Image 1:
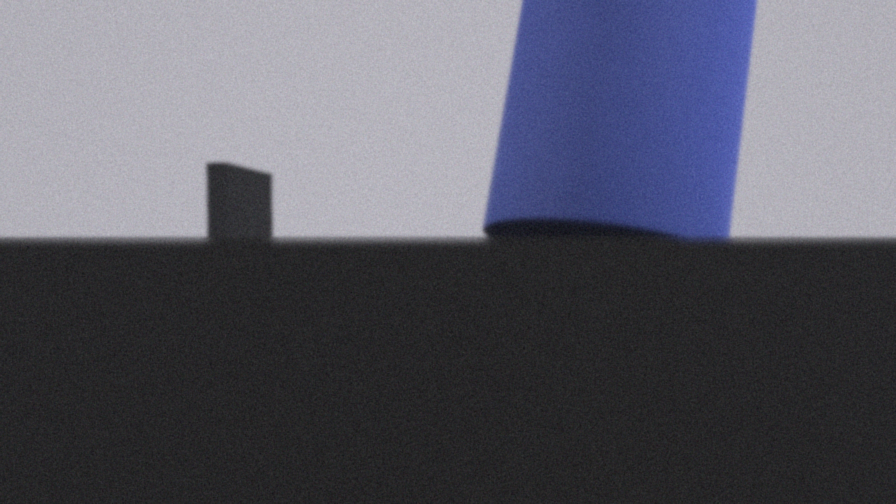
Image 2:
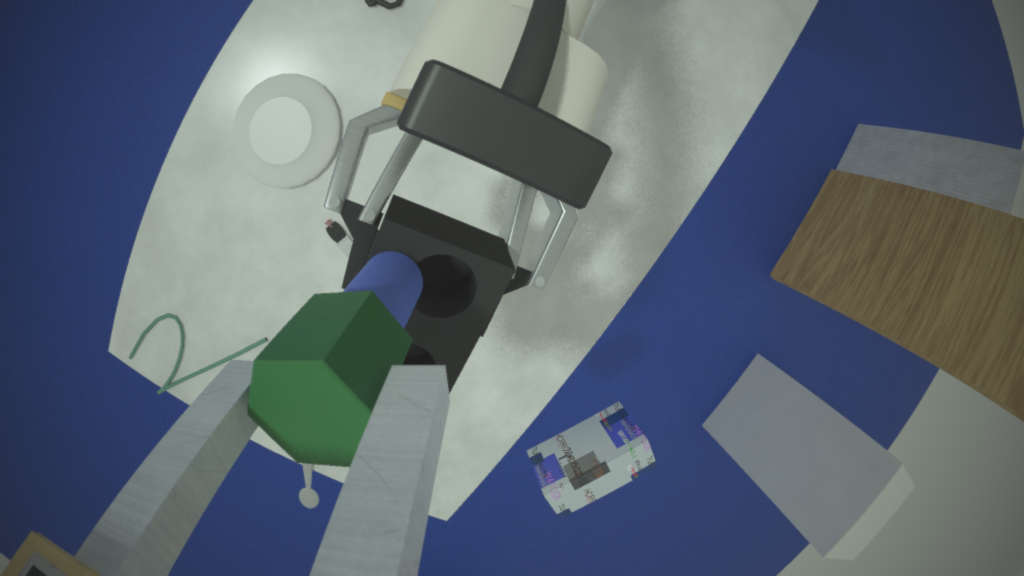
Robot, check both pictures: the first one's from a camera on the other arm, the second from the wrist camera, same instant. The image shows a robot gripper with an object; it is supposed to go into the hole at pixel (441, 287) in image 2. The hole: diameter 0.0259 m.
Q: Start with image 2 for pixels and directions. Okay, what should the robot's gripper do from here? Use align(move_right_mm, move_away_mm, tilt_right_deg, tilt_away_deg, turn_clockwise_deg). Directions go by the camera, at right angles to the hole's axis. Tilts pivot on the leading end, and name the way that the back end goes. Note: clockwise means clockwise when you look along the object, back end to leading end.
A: align(17.5, 2.1, 10, 3, 0)
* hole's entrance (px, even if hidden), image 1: (410, 267)
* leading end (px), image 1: (595, 248)
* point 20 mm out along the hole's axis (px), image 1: (411, 52)
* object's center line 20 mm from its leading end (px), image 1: (624, 52)
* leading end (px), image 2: (392, 280)
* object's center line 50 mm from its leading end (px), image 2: (343, 357)
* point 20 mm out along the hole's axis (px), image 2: (441, 316)
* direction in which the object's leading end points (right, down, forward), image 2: [0.01, -0.40, 0.92]
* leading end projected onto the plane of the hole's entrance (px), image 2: (393, 278)
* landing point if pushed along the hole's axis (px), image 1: (596, 270)

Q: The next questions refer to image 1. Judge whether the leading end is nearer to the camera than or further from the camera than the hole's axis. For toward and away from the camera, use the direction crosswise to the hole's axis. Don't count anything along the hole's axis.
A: further

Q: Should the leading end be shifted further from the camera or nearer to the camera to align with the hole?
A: nearer
